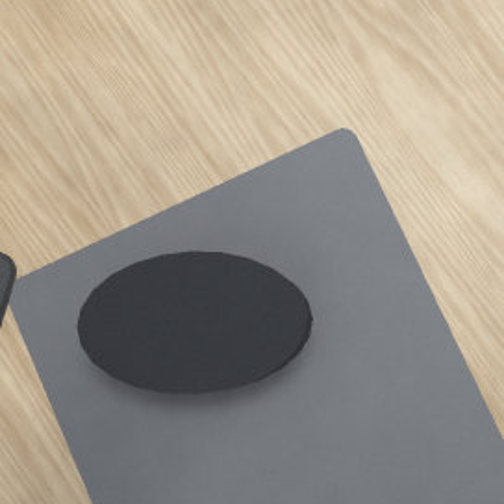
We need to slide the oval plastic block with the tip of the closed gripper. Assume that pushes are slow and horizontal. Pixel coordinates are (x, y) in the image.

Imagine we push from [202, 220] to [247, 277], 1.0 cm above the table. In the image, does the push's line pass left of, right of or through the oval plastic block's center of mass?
Right of it

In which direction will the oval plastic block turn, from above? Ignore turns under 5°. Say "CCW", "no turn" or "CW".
CW
